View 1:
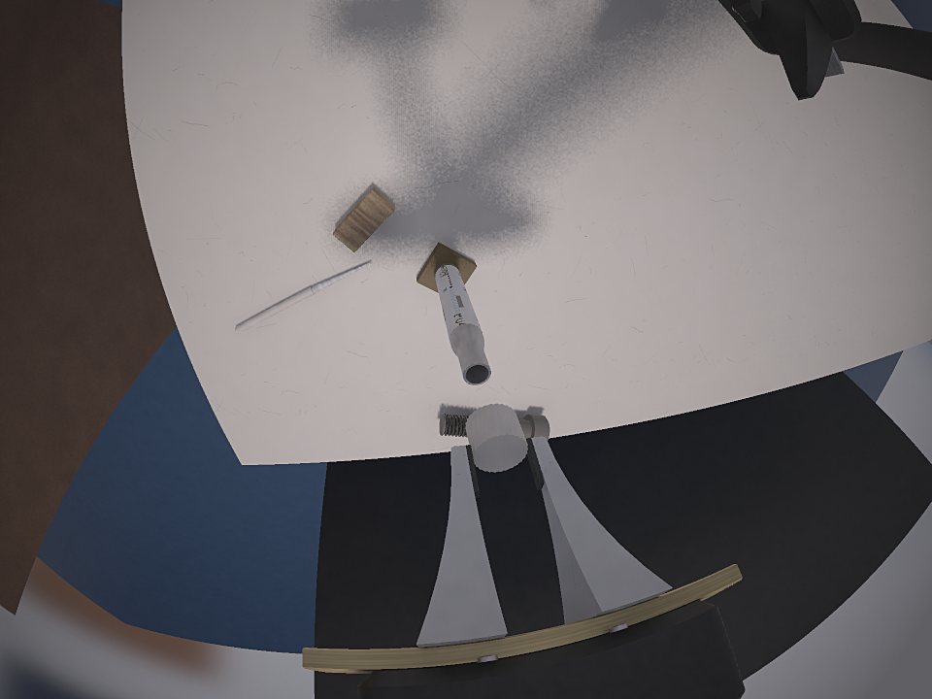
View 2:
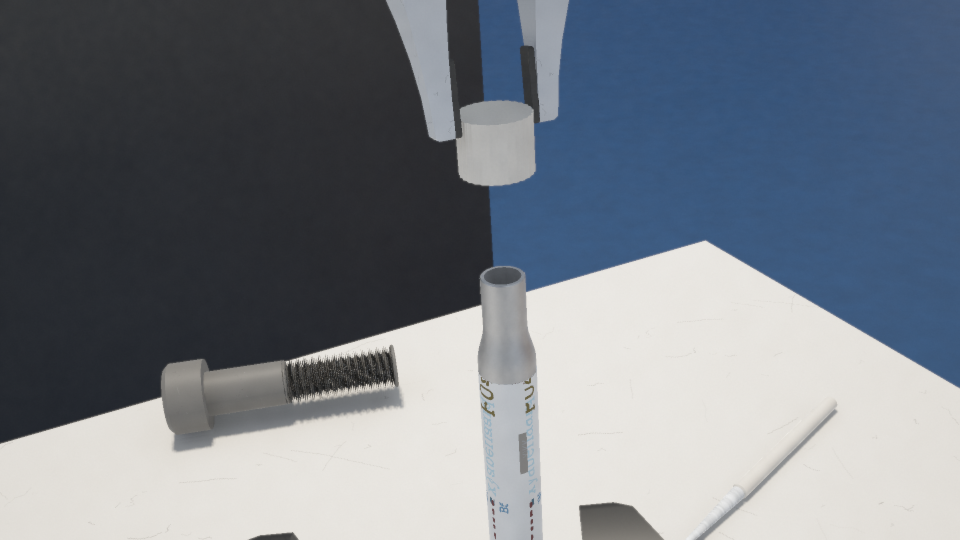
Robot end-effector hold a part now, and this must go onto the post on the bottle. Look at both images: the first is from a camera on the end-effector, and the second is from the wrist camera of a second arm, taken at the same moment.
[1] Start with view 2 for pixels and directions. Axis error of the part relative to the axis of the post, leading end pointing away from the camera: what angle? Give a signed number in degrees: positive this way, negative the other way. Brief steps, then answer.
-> Leading end at [497, 171]
10 mm back along its center line: [495, 134]
If it were straight, that would be at [495, 134]
The difference has a component of 0.0 px away from the camera
At about 1.29 px/mm, that's 0.0 / 1.29 = 0.0 mm
Its back end leans asin(0.0 / 10) = 0° that way
=> 0
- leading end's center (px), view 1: [491, 423]
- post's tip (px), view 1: [477, 374]
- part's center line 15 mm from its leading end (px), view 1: [500, 452]
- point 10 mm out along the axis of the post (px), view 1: [481, 388]
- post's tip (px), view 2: [502, 275]
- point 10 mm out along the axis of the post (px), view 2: [500, 243]
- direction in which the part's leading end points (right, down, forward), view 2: [0.06, 0.89, 0.46]
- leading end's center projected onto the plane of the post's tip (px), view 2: [502, 275]
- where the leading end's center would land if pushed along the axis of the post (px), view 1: [476, 374]
